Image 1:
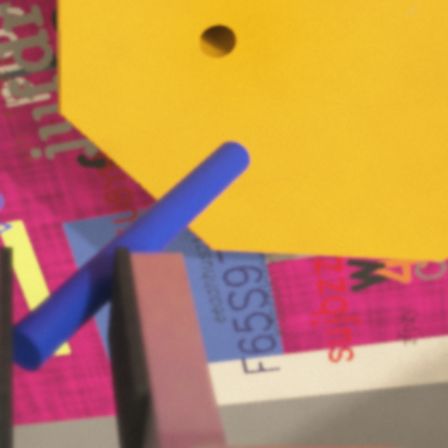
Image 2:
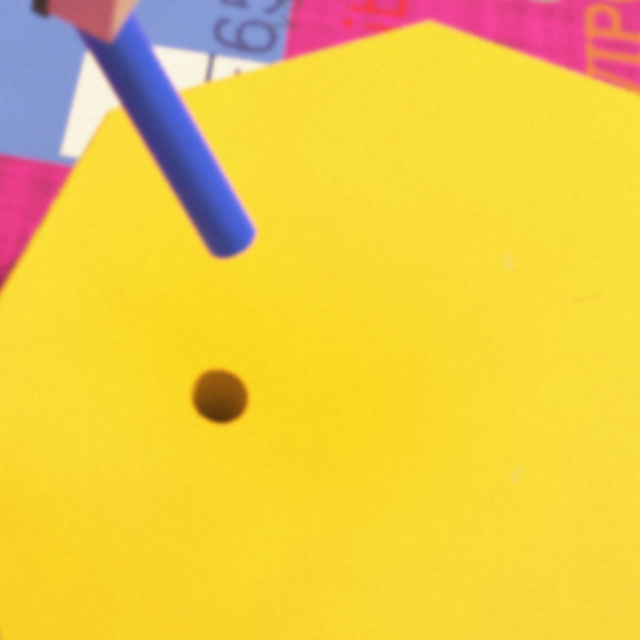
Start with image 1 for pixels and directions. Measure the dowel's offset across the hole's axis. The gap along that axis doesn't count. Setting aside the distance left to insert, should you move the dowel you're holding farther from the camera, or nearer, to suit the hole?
Nearer
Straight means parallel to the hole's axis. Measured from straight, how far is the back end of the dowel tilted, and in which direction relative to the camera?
11.7°, toward the camera
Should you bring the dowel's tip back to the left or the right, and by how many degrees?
The left, 28.5°
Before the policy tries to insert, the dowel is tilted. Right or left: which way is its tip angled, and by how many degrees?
Right, 28.5 degrees
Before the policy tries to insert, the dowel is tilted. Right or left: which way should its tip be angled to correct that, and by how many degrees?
Left, 28.5 degrees
